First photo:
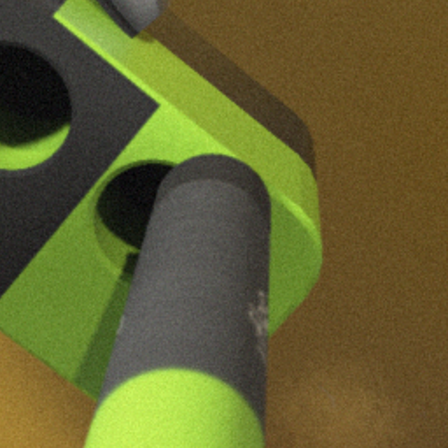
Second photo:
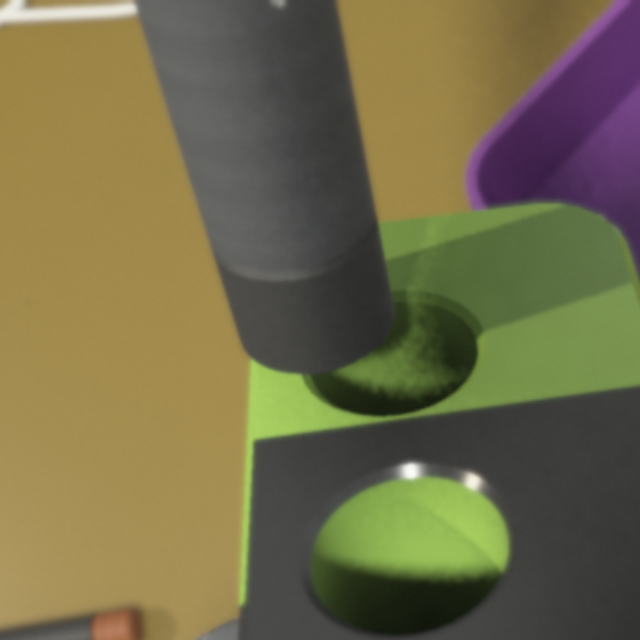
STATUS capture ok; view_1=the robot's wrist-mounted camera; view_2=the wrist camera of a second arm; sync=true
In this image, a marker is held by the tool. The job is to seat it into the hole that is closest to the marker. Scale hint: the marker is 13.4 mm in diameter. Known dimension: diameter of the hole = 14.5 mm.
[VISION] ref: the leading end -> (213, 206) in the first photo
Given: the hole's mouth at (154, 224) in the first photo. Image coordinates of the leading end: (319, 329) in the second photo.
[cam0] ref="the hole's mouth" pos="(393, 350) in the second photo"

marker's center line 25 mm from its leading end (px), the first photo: (201, 286)
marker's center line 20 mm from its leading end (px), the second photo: (270, 132)
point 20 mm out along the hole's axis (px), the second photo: (355, 152)
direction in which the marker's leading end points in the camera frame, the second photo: [0.01, 0.72, 0.70]
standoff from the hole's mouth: 0.0001 m
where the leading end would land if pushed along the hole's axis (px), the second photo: (319, 330)
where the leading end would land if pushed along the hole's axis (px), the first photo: (213, 206)

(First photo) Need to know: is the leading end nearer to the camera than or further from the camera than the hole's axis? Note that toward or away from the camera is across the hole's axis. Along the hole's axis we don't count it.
nearer

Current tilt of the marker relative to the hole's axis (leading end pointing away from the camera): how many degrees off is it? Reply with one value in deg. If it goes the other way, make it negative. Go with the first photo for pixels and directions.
0
